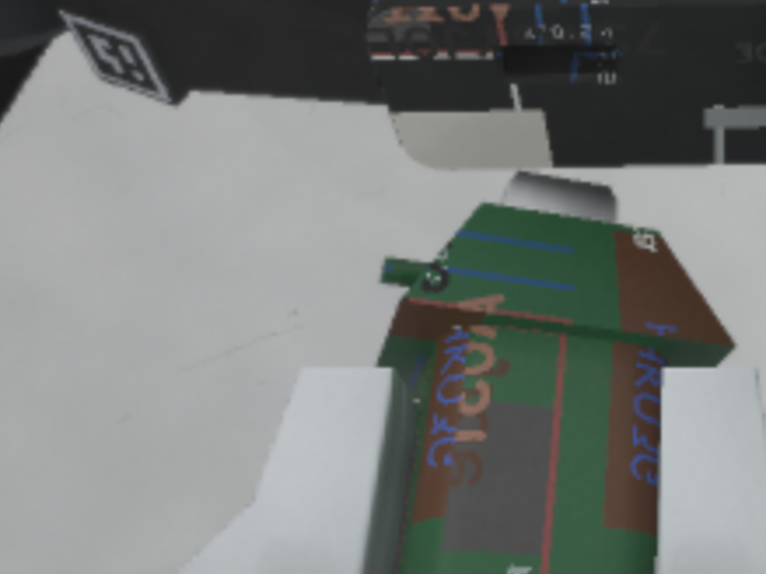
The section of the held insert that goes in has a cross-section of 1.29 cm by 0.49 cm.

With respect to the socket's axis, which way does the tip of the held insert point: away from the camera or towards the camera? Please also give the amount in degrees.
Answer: 8 degrees towards
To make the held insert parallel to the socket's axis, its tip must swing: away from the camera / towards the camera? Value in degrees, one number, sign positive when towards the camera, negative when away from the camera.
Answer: -8
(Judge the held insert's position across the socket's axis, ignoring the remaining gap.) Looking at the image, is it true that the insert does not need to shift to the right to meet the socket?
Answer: Yes
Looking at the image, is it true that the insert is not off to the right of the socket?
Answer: No
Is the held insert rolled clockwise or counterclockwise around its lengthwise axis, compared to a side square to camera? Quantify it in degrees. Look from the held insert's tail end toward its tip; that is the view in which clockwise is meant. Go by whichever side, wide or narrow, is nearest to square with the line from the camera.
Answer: 11 degrees clockwise
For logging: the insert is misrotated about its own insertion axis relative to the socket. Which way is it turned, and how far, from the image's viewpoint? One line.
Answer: clockwise 20 degrees
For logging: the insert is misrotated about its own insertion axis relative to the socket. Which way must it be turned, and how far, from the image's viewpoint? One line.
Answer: counterclockwise 20 degrees
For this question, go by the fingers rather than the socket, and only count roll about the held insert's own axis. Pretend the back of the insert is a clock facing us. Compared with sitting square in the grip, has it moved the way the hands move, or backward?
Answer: It has moved the way the hands move, 20°.
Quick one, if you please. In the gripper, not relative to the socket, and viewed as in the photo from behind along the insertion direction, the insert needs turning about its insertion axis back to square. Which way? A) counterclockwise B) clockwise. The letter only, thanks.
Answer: A
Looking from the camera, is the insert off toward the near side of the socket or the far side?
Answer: Far side
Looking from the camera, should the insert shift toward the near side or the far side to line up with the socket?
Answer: Near side
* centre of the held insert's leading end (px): (560, 186)
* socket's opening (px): (559, 64)
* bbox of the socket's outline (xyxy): [498, 47, 618, 79]
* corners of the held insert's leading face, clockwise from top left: (518, 170), (609, 186), (600, 201), (510, 186)
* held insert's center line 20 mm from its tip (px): (545, 350)
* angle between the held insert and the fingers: 0 degrees
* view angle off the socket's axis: 48 degrees
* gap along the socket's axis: 9 mm
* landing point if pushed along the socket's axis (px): (565, 128)
